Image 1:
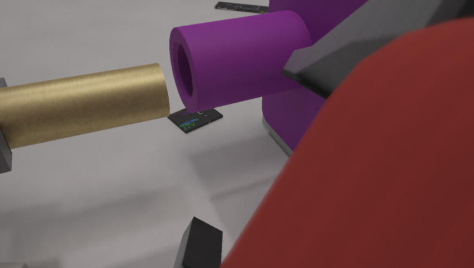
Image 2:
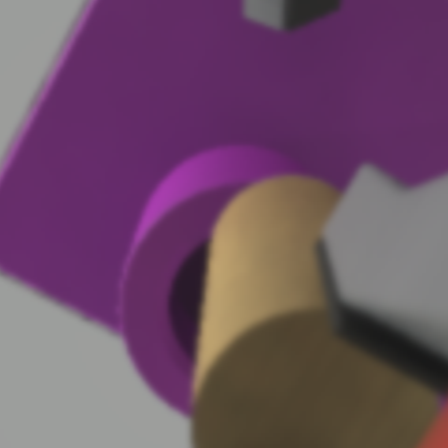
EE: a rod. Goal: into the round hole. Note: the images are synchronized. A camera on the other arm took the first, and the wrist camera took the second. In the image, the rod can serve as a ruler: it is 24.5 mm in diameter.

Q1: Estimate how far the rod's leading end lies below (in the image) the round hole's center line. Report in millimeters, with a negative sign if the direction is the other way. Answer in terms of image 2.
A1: -11.1
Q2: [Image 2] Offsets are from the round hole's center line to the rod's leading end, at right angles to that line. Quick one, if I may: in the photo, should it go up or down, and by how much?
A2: Down, 11.1 mm
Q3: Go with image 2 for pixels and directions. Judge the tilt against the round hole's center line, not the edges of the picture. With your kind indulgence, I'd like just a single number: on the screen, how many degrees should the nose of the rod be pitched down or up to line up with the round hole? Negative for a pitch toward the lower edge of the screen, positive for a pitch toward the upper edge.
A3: -2°
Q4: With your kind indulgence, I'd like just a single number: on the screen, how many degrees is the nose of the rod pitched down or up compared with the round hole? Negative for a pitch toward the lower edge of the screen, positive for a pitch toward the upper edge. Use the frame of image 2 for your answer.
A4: +2°
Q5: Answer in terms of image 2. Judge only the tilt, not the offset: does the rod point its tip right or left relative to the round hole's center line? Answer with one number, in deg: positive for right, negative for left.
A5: 1
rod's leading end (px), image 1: (162, 90)
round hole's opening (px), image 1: (182, 71)
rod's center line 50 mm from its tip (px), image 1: (42, 112)
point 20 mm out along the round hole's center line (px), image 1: (141, 79)
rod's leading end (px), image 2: (291, 255)
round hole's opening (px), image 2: (247, 308)
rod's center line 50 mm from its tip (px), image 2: (303, 339)
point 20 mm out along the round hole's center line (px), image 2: (249, 335)
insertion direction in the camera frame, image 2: [-0.03, -0.19, 0.98]
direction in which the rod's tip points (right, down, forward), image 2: [-0.01, -0.22, 0.97]
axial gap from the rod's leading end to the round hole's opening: 13.6 mm
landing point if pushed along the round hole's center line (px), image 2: (287, 241)
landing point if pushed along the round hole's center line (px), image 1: (191, 84)
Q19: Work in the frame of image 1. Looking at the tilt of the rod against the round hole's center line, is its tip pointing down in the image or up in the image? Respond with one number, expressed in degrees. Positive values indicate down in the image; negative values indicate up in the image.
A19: 1
